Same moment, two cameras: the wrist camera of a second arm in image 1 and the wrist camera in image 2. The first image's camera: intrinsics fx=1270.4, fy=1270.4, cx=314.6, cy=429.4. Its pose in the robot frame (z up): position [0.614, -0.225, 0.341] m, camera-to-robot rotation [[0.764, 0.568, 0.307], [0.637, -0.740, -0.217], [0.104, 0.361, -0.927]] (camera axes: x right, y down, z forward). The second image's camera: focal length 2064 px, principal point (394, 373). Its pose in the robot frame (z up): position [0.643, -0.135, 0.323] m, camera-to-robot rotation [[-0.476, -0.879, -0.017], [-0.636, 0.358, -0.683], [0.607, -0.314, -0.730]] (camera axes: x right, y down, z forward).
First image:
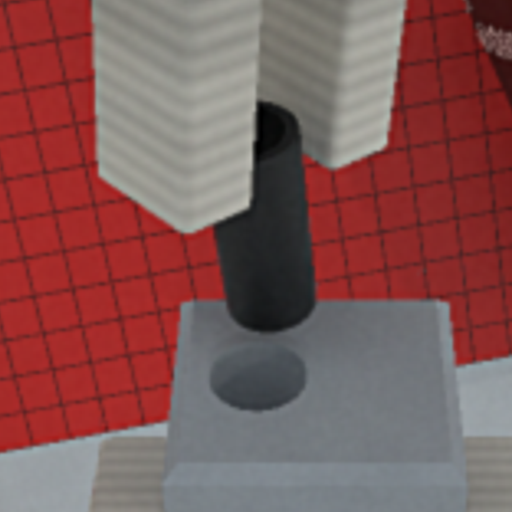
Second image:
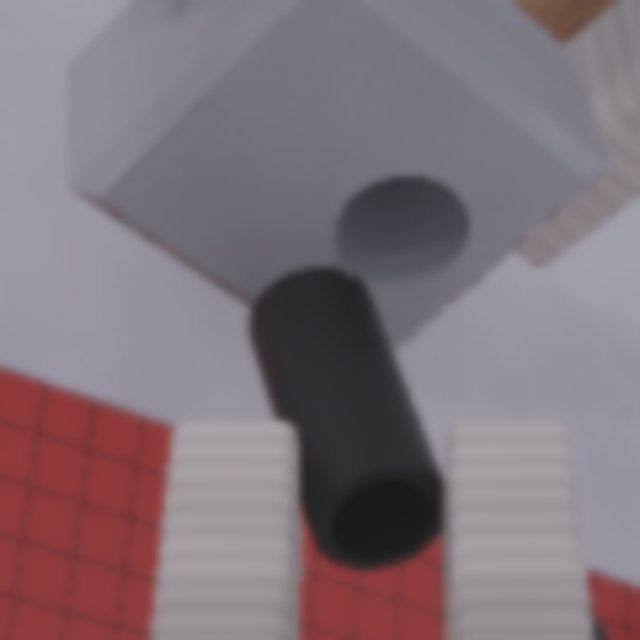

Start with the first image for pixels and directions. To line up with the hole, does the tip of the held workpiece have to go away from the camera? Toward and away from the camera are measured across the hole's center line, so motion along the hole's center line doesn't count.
No
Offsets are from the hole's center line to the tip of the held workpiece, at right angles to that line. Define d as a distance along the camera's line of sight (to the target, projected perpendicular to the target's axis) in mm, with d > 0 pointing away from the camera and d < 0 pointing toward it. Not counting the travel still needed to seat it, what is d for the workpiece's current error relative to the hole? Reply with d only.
9.8
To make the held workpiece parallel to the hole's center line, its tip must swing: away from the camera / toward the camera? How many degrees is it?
Toward, 5 degrees
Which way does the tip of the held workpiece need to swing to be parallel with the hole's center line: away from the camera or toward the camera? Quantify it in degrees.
Toward, 5 degrees
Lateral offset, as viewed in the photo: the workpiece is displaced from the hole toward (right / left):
Right
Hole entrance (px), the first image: (258, 375)
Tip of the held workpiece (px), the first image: (271, 299)
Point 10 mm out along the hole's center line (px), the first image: (255, 310)
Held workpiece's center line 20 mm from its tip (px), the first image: (253, 168)
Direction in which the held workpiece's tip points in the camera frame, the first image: [0.07, 0.61, 0.79]
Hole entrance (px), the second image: (401, 232)
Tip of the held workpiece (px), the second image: (311, 319)
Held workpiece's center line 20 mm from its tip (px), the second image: (366, 477)
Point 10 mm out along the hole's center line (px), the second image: (418, 307)
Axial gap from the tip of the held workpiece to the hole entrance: 3.0 mm
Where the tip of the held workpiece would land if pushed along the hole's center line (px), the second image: (307, 297)
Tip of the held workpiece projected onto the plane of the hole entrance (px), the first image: (272, 318)
